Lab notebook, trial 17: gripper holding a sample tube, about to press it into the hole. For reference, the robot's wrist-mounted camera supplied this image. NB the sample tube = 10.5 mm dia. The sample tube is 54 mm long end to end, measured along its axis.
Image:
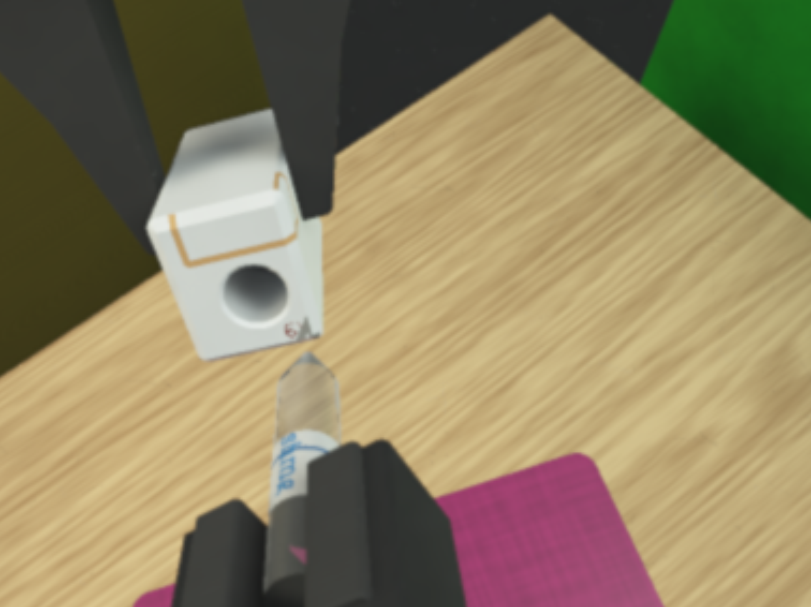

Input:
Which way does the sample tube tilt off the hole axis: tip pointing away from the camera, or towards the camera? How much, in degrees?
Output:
0°
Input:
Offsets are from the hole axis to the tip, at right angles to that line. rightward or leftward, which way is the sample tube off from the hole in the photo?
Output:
rightward
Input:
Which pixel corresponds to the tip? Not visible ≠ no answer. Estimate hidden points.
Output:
(308, 358)
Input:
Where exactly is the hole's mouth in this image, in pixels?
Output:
(255, 296)
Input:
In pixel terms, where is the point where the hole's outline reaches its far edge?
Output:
(254, 325)
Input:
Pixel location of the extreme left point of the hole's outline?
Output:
(222, 294)
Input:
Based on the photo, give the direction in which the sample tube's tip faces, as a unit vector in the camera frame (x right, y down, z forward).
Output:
[0.00, -0.59, 0.80]
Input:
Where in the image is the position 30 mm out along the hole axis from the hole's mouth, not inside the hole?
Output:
(244, 384)
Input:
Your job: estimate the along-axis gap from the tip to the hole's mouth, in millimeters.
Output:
22
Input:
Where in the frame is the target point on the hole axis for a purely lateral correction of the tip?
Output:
(247, 356)
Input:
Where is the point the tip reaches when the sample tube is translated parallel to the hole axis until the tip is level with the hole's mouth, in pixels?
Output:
(309, 298)
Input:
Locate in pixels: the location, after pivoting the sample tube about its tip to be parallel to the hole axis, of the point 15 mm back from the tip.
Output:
(307, 409)
